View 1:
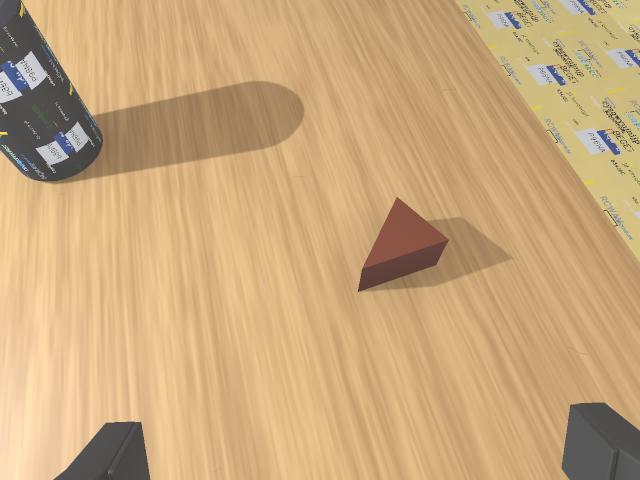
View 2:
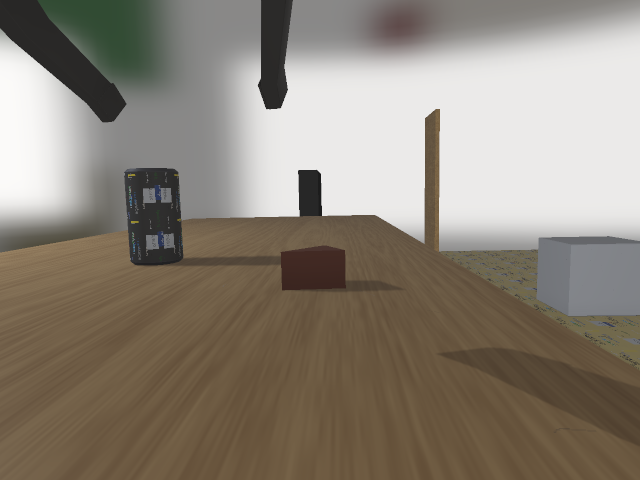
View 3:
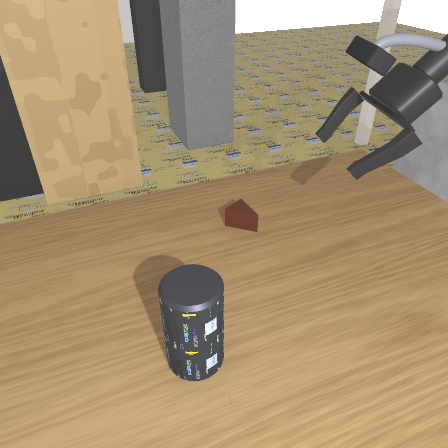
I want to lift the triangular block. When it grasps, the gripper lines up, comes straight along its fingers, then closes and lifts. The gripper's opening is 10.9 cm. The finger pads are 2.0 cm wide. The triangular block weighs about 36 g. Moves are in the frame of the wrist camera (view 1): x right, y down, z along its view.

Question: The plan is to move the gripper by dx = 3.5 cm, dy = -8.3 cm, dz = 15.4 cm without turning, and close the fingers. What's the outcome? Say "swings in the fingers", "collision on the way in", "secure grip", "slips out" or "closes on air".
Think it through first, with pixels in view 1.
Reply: Open fingertips: (304, 193) and (482, 188)
Their height above the table: 5.1 cm
Way in: clear.
Between the pads: nothing. They close 1.3 cm to the side of it.
Answer: closes on air
